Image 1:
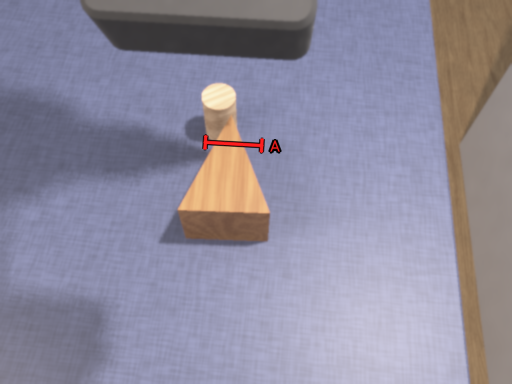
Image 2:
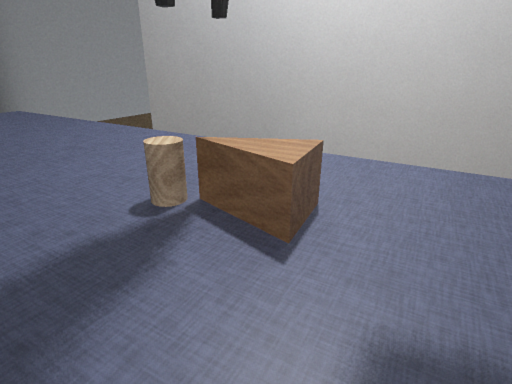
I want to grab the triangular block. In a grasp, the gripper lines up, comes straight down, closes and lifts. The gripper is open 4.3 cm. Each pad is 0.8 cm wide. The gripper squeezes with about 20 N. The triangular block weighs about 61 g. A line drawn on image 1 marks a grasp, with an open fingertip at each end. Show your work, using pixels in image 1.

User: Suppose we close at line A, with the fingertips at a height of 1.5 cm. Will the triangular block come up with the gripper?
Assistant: Open fingertips: [205, 142] and [261, 145]
Way in: clear.
The fingers overlap it by 2.9 cm from their tips.
Width at the pads: 0.6 cm
Once gripped, the pads press on it about 20° from head-on.
Weight: about 61 g
Center of mass: [227, 193], 4.7 cm horizontally from the middle of where it's gripped
The pads can hold that.
Answer: Yes.
